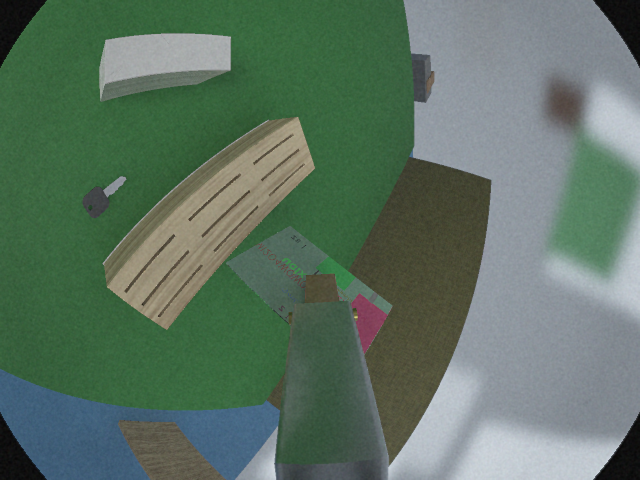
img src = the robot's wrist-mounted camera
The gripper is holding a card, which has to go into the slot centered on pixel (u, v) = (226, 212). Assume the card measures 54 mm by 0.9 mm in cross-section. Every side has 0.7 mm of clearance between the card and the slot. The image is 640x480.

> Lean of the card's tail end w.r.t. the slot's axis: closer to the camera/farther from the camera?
farther

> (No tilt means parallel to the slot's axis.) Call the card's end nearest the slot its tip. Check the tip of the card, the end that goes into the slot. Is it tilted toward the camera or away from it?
Toward the camera

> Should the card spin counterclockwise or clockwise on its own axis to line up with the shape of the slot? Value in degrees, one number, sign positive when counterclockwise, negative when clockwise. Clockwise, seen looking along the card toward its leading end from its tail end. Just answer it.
23

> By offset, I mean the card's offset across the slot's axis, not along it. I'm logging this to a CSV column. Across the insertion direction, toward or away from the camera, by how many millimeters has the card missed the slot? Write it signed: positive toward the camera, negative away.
4

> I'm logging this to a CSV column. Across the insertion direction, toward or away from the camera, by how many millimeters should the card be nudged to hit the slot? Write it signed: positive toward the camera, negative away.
-4

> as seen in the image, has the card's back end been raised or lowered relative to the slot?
it's been lowered.

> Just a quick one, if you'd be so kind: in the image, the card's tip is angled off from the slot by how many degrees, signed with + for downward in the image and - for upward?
-18°
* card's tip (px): (261, 242)
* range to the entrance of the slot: 18.5 cm
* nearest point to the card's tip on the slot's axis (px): (271, 227)
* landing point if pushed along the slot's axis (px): (218, 223)
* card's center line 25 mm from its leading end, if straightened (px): (290, 254)
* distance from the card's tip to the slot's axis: 11 mm
